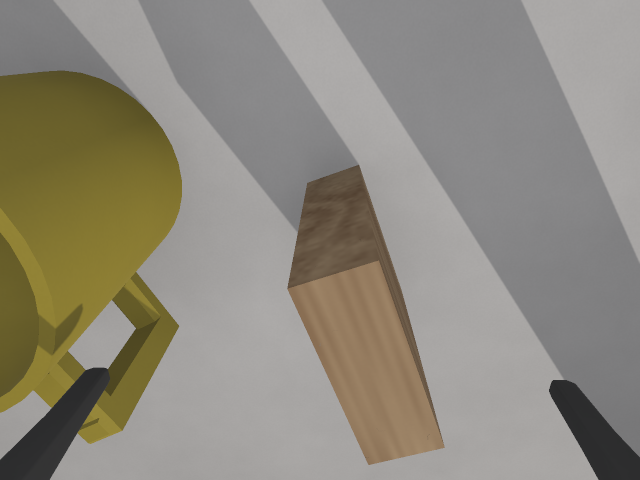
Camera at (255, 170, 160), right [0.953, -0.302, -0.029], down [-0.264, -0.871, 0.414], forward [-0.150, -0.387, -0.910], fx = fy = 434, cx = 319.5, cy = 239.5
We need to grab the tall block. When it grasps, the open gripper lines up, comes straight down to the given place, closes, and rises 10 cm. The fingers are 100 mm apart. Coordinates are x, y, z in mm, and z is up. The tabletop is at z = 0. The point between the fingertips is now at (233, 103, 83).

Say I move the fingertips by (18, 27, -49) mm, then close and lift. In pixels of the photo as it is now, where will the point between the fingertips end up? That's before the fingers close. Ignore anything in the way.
(359, 182)

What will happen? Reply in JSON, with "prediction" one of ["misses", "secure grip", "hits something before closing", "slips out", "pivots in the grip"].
{"prediction": "slips out"}

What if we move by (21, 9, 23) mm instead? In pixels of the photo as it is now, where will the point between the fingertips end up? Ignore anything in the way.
(433, 413)

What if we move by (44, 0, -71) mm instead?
(447, 214)

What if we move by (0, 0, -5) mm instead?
(327, 364)
